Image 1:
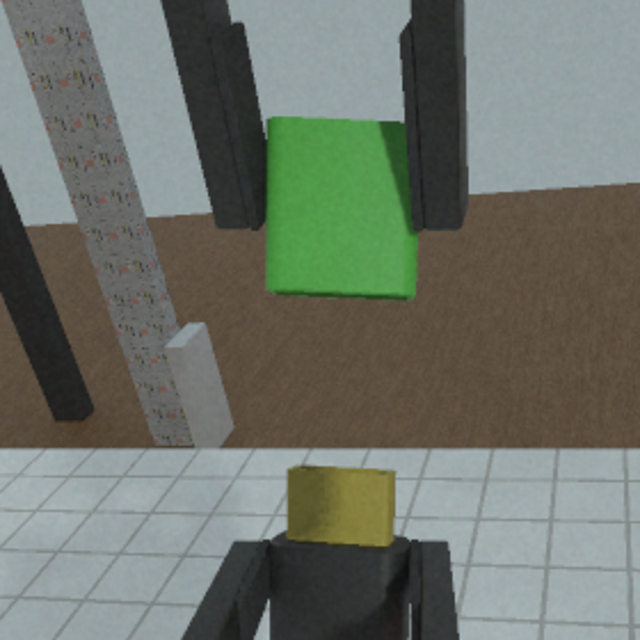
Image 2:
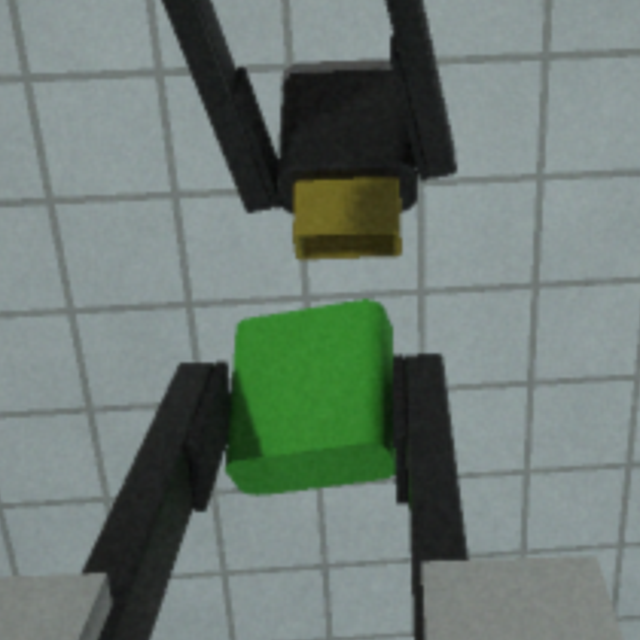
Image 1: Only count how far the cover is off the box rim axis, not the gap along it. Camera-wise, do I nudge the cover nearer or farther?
farther
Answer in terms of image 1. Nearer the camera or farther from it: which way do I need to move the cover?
Farther from it.
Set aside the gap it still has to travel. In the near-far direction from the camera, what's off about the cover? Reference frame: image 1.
It's too near the camera.
